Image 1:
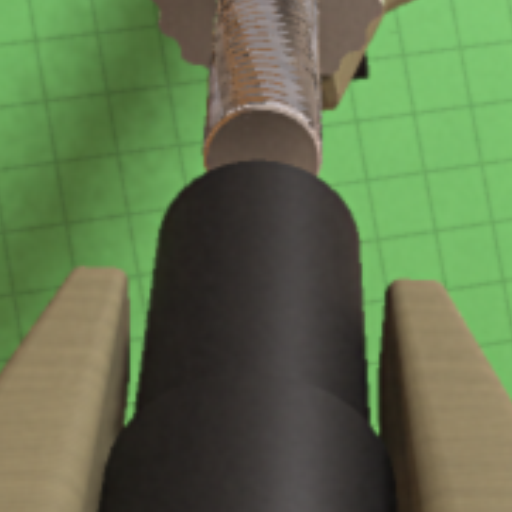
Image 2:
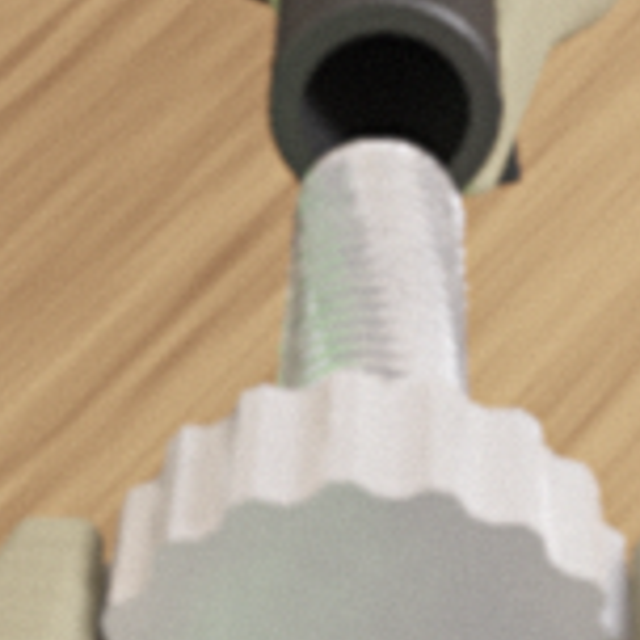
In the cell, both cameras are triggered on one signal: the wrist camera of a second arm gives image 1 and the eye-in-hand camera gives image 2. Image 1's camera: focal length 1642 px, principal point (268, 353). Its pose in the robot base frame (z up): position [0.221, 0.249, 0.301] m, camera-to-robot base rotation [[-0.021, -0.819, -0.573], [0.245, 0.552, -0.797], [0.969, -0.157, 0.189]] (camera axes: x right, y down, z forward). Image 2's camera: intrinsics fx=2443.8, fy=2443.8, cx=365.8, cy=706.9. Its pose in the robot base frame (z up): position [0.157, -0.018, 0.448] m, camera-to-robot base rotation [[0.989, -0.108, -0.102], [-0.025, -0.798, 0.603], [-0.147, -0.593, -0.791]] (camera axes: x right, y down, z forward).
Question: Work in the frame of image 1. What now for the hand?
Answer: It's lined up and straight, so push it straight in.
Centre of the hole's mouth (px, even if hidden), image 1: (258, 247)
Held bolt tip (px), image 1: (262, 160)
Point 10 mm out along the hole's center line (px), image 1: (260, 192)
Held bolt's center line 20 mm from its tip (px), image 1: (264, 72)
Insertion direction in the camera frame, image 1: [-0.02, 0.57, -0.82]
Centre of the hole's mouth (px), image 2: (385, 112)
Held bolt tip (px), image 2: (377, 216)
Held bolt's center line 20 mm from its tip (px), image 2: (373, 363)
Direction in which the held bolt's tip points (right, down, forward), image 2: [0.02, -0.62, 0.78]
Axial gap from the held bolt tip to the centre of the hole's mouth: 17 mm
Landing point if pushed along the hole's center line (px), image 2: (379, 113)
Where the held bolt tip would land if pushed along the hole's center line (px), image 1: (259, 251)
